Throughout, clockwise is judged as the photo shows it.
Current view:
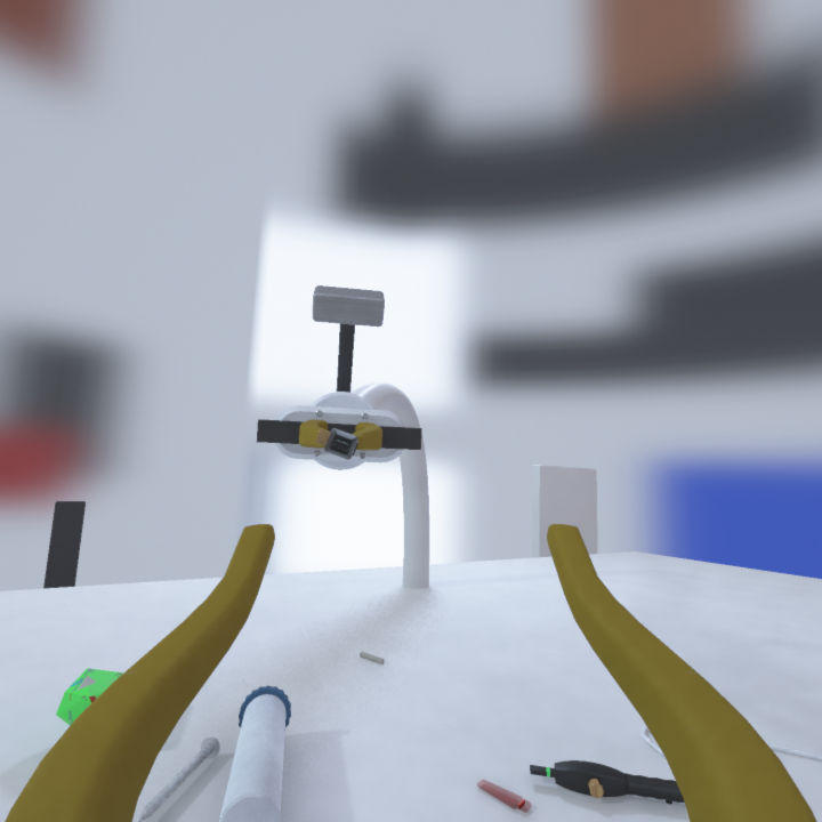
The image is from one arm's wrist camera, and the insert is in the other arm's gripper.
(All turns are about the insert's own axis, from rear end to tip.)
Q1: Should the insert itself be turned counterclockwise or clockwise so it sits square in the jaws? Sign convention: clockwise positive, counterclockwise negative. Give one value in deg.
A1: -17

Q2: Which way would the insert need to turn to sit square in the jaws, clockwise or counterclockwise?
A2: Counterclockwise
